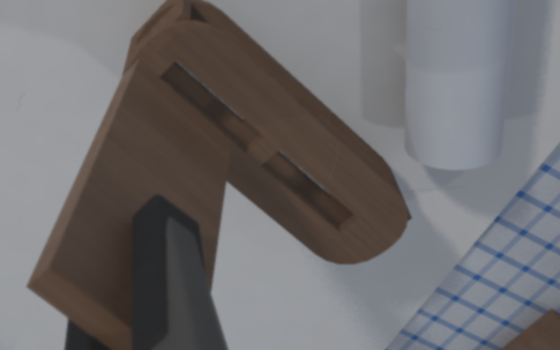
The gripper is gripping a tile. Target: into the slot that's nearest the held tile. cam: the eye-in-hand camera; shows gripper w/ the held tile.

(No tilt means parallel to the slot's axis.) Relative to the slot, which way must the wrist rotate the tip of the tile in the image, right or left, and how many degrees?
Left, 6 degrees
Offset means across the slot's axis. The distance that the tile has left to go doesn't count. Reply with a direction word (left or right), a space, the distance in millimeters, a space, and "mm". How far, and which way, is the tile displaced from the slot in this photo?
left 9.5 mm
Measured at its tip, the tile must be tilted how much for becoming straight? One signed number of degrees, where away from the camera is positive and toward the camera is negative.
+2°
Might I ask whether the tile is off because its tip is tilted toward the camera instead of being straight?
Yes
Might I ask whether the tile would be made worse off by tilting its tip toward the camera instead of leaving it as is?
Yes
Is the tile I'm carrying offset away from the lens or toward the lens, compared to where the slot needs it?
It's offset toward the lens.
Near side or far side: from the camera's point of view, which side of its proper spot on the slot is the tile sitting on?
Near side
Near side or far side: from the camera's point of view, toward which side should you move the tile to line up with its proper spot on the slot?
Far side
